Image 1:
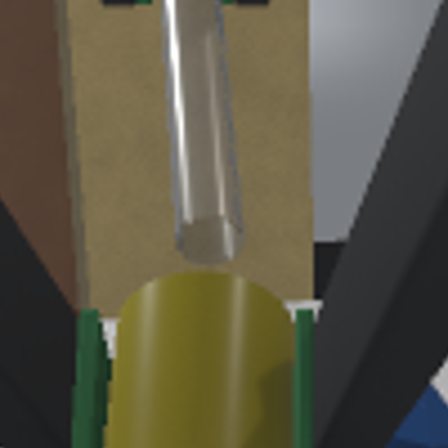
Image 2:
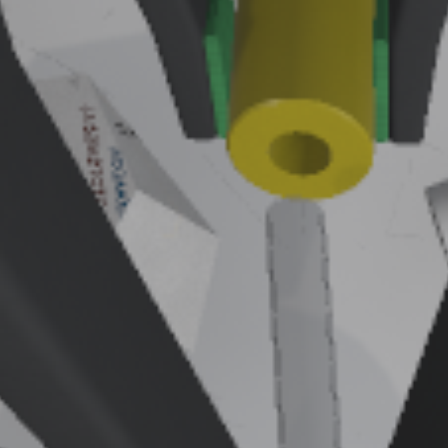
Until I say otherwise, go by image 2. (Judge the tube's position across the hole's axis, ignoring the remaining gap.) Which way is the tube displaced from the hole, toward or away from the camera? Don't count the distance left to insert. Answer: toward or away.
toward
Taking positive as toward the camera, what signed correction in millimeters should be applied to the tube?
-2.4 mm
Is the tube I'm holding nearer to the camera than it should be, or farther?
It's nearer than it should be.
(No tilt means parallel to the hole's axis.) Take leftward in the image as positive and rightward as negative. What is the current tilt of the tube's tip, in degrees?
5.5°
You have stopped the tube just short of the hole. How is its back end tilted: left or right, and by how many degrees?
Right, 5.5°
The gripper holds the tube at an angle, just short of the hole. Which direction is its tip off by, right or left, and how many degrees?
Left, 5.5 degrees
